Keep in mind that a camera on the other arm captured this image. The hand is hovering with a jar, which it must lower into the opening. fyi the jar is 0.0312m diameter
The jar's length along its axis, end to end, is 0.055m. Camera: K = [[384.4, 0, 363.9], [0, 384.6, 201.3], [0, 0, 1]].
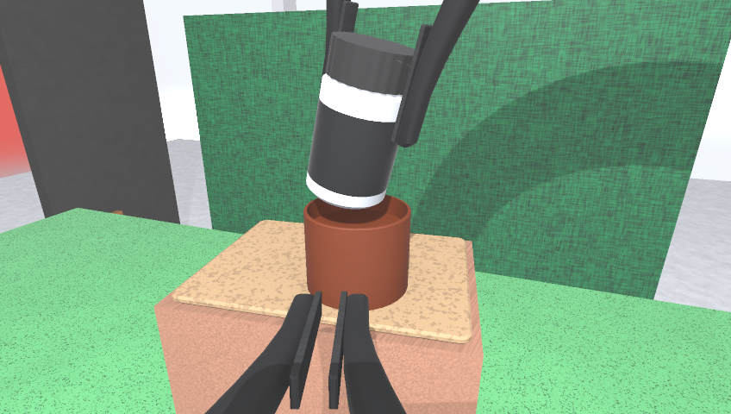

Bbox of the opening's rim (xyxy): [306, 192, 407, 227]
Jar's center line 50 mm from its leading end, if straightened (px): [343, 53]
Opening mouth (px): [357, 207]
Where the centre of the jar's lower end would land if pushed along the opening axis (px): [345, 199]

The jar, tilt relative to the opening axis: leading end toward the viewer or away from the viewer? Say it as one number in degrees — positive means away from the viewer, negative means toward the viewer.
11.1

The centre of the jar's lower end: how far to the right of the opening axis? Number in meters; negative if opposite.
-0.0047

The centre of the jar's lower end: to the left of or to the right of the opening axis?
Left
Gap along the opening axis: 0.0039 m

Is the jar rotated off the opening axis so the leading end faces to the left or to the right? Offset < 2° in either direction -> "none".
Left

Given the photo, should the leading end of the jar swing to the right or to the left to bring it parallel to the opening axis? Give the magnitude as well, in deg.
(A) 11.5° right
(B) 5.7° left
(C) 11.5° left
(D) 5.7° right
A
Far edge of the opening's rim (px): [356, 192]
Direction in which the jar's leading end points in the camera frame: [-0.21, 0.85, 0.49]

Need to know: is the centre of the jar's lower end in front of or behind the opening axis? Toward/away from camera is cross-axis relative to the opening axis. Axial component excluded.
Behind

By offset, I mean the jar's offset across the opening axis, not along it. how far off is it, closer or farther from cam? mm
farther, 9.5 mm
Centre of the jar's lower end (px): [345, 190]
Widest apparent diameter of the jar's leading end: 69 px
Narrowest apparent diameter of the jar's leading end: 33 px
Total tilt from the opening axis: 15.9°
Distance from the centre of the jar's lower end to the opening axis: 0.0106 m
